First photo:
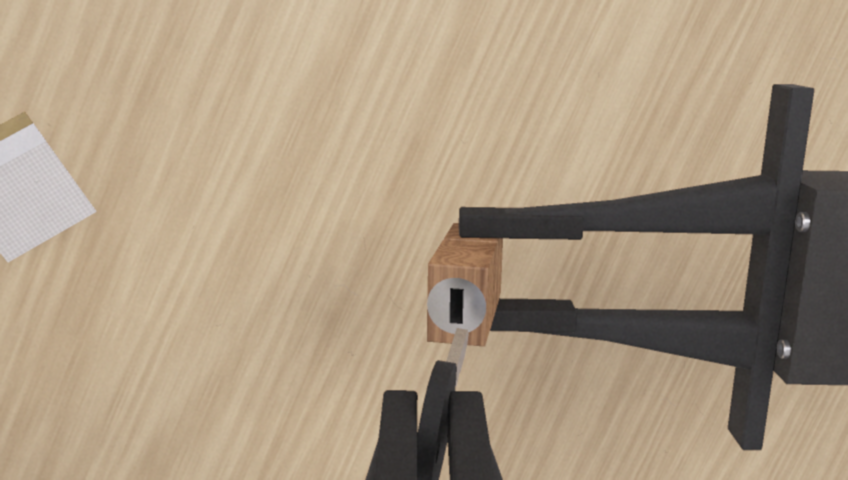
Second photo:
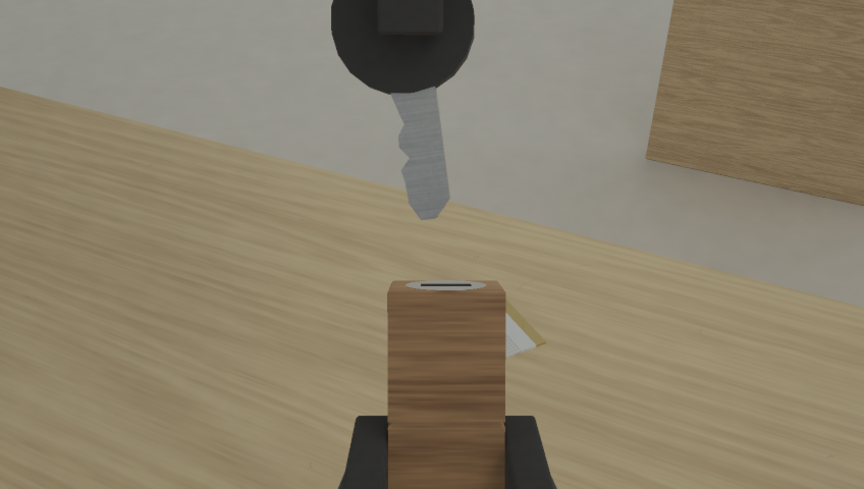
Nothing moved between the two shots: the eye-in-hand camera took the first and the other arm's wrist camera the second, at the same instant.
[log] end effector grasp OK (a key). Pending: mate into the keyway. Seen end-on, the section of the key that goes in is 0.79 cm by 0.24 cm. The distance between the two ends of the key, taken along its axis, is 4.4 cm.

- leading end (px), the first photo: (462, 337)
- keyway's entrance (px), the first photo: (456, 306)
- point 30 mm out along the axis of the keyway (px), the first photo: (434, 358)
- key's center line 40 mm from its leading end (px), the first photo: (427, 451)
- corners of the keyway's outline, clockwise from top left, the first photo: (450, 287), (463, 288), (462, 324), (449, 323)
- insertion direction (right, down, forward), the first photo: [0.19, -0.27, 0.95]
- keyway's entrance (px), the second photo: (445, 285)
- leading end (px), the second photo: (428, 219)
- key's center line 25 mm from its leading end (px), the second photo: (409, 69)
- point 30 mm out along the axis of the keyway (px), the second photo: (446, 109)
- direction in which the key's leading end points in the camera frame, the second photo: [0.13, 0.99, 0.07]
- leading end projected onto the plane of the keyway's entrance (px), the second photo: (428, 287)
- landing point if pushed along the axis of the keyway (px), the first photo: (469, 318)

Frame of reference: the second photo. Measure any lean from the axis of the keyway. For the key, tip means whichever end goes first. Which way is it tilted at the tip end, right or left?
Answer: right

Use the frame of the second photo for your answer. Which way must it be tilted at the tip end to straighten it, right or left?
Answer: left

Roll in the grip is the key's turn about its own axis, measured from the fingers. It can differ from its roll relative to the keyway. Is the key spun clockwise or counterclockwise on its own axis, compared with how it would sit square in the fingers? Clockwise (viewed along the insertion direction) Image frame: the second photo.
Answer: clockwise

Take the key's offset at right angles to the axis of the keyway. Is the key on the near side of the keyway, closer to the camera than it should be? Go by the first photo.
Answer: No

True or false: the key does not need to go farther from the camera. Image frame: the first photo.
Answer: True
